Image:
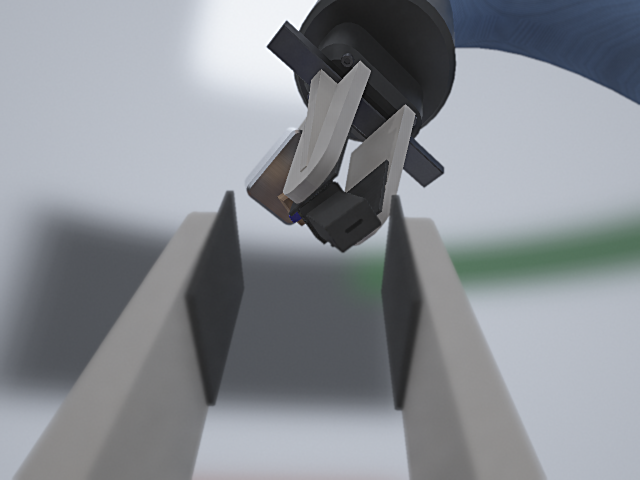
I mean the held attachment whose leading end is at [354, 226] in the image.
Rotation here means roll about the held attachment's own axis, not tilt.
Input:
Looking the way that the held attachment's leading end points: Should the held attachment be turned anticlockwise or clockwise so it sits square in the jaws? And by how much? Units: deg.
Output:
17° clockwise
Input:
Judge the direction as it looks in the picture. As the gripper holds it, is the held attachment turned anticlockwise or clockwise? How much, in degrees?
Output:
17° clockwise
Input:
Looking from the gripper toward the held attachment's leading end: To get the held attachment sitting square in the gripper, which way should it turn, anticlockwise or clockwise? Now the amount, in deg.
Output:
17° clockwise
